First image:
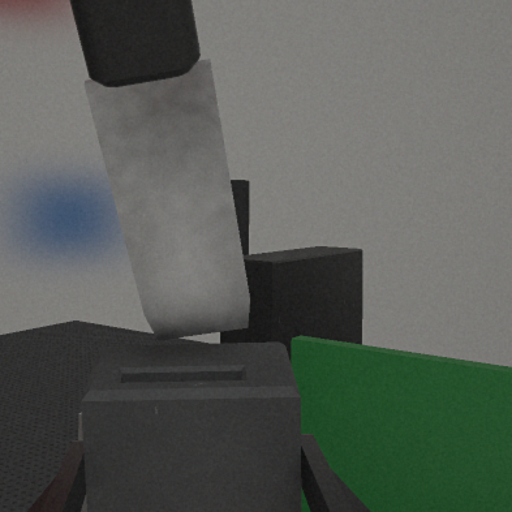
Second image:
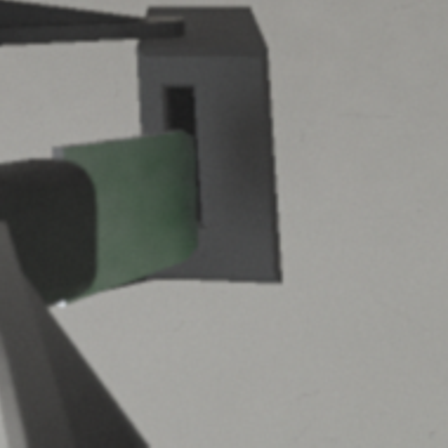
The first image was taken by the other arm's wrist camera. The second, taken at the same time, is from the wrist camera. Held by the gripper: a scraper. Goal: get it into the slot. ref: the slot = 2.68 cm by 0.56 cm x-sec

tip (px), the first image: (202, 332)
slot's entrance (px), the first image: (181, 373)
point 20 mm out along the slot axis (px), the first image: (178, 286)
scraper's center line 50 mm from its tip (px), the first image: (159, 131)
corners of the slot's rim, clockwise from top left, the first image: (122, 369), (241, 366), (242, 378), (119, 380)
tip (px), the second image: (193, 191)
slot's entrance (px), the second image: (183, 154)
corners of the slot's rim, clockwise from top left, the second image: (166, 86), (194, 87), (202, 223), (173, 222)
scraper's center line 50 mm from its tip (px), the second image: (89, 217)
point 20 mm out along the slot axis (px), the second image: (183, 178)
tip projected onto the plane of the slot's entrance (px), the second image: (193, 180)
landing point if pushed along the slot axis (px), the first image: (203, 369)

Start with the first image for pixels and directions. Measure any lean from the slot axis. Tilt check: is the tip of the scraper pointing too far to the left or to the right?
right

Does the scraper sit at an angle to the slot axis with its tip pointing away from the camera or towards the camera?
away

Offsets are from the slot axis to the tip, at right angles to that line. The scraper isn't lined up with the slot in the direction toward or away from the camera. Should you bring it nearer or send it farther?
Nearer

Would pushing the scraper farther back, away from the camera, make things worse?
Yes

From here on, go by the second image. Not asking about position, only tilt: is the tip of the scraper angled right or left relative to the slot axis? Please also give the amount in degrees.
right, 19.3°

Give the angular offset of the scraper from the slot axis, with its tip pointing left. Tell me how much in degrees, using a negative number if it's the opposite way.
-19.3
